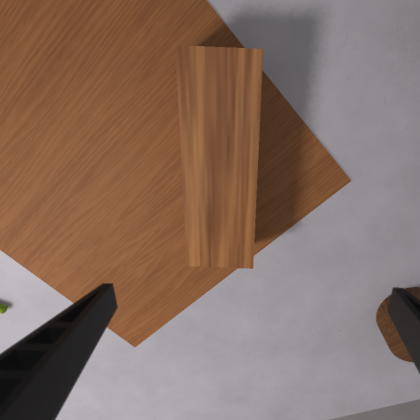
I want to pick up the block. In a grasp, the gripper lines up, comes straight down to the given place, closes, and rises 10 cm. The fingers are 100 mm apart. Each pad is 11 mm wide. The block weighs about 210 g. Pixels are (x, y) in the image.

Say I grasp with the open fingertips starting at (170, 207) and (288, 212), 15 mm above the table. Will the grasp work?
Yes
